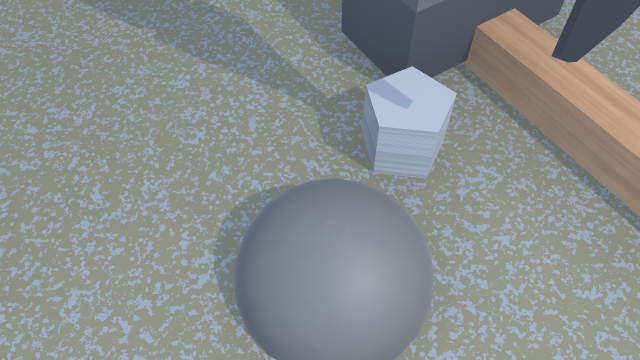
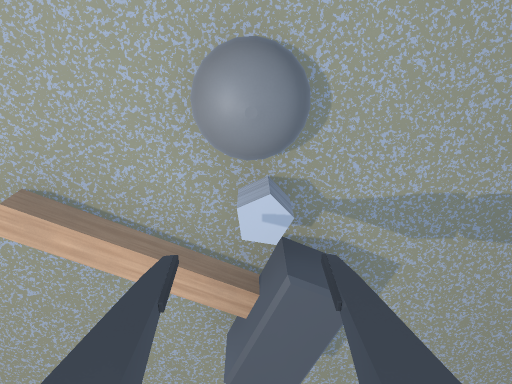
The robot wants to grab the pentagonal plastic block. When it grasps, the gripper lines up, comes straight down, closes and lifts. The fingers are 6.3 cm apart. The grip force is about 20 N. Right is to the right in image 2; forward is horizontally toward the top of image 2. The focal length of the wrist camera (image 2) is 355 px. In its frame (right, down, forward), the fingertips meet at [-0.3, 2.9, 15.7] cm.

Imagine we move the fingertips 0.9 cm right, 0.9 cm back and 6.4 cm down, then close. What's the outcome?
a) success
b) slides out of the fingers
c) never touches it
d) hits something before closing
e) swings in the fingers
a
